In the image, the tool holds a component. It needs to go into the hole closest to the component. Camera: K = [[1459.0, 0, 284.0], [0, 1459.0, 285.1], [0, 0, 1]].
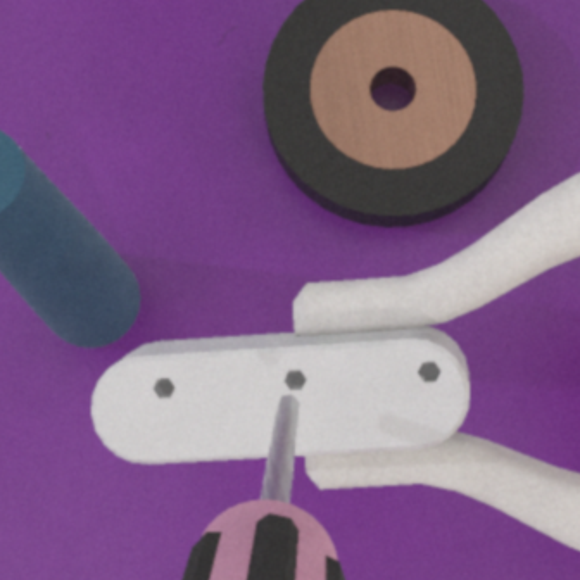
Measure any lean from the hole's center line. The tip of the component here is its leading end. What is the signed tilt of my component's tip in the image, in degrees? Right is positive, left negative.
-5°
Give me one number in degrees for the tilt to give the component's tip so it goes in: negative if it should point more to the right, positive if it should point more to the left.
-5°
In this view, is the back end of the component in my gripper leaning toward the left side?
No
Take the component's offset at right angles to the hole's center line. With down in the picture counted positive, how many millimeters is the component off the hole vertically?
1.7 mm
